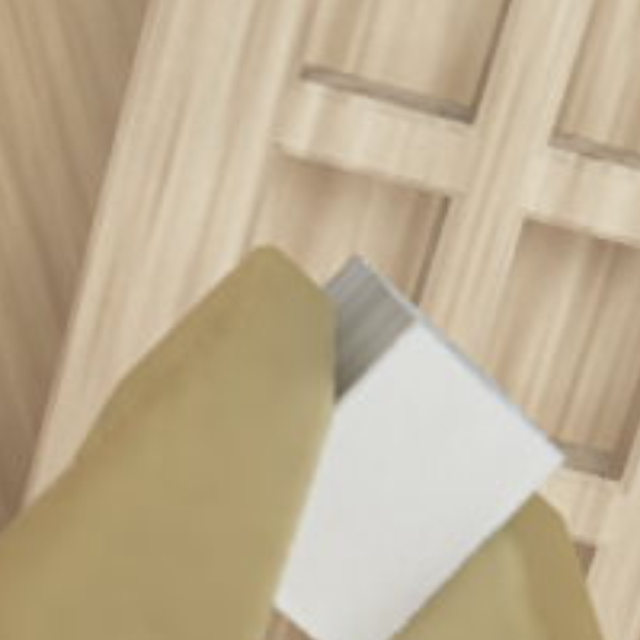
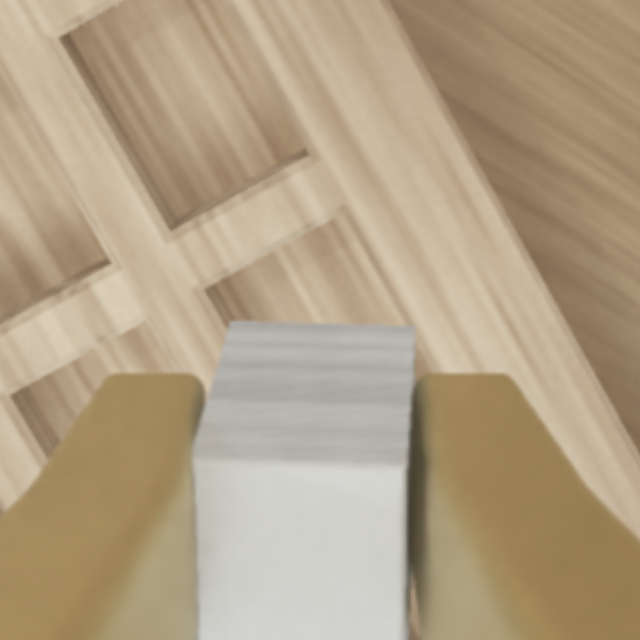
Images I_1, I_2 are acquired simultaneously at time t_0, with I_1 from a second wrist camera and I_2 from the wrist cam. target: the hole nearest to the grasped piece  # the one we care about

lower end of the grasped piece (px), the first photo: [328, 412]
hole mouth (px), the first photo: [332, 291]
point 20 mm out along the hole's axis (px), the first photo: [328, 375]
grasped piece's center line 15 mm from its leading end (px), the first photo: [368, 473]
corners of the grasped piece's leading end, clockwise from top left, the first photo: [354, 251], [488, 375], [303, 569], [166, 450]
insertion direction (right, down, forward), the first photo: [0.01, -0.34, 0.94]
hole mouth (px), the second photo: [327, 348]
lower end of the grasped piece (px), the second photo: [324, 438]
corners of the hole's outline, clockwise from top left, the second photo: [203, 290], [342, 214], [450, 405], [311, 478]
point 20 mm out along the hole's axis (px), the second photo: [325, 409]
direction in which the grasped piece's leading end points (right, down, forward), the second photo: [0.08, -0.32, 0.94]
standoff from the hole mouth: 28 mm
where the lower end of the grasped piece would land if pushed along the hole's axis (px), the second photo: [326, 348]
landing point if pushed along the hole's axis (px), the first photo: [333, 292]
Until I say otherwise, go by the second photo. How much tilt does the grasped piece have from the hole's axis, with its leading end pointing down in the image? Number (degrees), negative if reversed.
-11
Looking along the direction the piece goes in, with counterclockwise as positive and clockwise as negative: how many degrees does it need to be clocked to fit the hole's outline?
29°
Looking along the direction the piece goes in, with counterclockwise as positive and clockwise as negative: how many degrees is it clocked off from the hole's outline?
-29°
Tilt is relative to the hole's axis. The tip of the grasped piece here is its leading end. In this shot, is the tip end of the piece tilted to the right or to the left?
It's tilted to the right.
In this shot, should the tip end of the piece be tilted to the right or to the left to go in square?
It should be tilted to the left.
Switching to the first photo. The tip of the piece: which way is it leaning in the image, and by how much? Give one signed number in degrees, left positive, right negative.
11°
